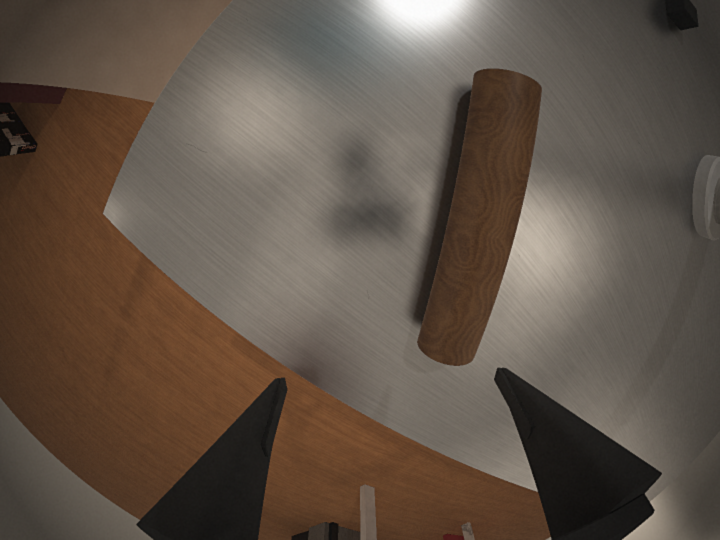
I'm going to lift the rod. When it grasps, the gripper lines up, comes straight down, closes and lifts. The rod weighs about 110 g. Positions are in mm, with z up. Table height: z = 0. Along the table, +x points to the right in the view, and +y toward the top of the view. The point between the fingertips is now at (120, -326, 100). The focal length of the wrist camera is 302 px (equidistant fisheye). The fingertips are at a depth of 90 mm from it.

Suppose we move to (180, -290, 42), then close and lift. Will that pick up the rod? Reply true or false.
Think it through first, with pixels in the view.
Open fingertips: (440, 232) and (561, 234)
Their height above the table: 42 mm
Way in: clear.
Between the pads: nothing. They close 4 mm short of it.
Answer: false
